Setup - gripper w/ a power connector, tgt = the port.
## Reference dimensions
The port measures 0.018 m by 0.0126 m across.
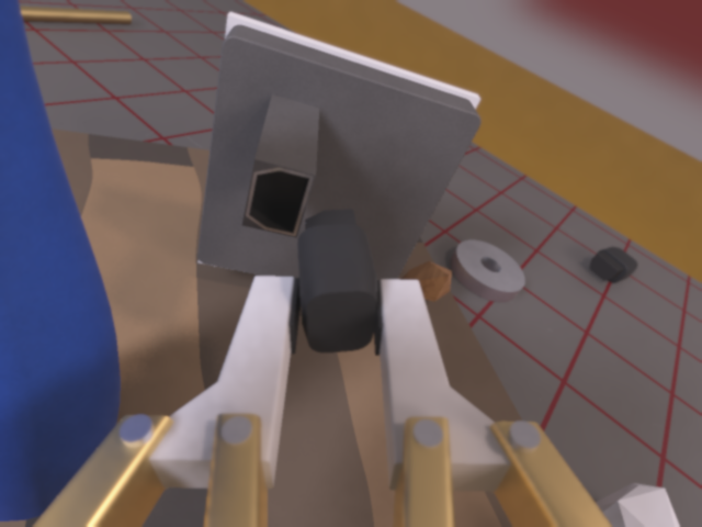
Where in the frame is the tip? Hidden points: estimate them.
(328,236)
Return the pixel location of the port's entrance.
(277,201)
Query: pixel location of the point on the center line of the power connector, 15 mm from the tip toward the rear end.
(334,277)
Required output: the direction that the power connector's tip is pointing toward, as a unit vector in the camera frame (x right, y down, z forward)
[-0.13, -0.68, 0.72]
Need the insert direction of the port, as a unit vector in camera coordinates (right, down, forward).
[-0.03, -0.67, 0.74]
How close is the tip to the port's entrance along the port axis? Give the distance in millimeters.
5.1 mm
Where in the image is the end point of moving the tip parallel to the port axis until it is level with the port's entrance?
(328,224)
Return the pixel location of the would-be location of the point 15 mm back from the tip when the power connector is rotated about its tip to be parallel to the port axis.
(328,276)
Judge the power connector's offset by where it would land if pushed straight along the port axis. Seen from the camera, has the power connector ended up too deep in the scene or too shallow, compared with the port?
Too deep
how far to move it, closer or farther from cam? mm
closer, 5.9 mm
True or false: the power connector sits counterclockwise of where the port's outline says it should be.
True.
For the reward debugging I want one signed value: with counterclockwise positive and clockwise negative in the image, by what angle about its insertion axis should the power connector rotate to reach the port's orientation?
-15.5°
